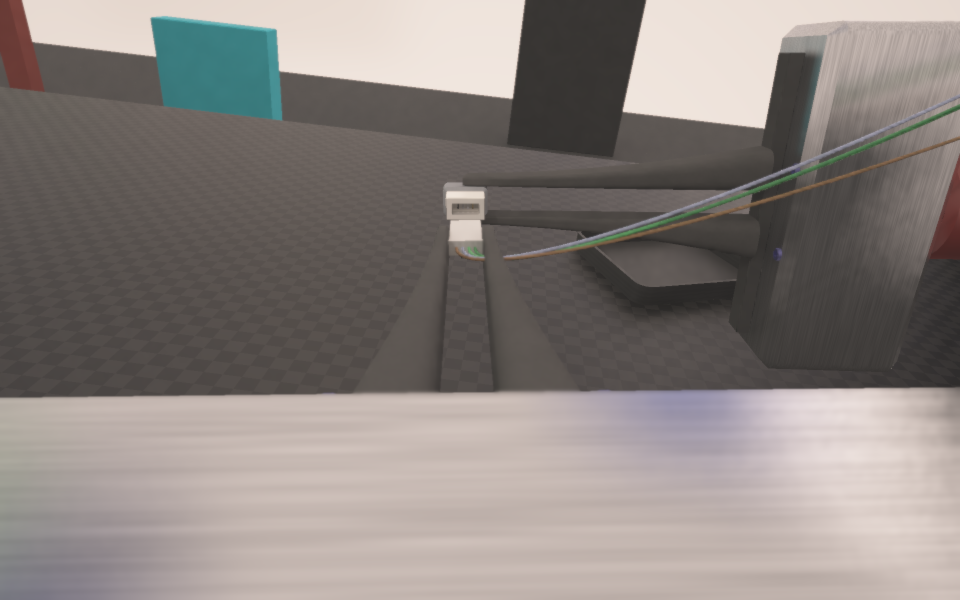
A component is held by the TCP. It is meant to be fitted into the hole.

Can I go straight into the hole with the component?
Yes. It's lined up and straight, so push it straight in.
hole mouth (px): (465, 209)
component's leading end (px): (465, 225)
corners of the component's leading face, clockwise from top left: (450, 220), (480, 219), (480, 231), (450, 231)
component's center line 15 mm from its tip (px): (465, 238)
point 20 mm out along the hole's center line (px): (465, 222)
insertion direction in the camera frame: [-0.02, -0.39, 0.92]
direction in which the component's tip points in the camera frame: [-0.02, -0.39, 0.92]
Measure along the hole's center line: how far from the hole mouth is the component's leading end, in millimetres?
Hard to tell from nearly end-on: roughly 9 to 34 mm. A look from the side would help.
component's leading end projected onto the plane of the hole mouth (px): (465, 209)
